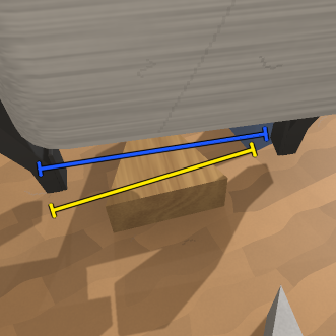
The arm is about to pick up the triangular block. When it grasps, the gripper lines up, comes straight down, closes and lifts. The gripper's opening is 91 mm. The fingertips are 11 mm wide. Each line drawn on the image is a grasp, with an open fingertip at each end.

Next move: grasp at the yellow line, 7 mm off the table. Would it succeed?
Yes.
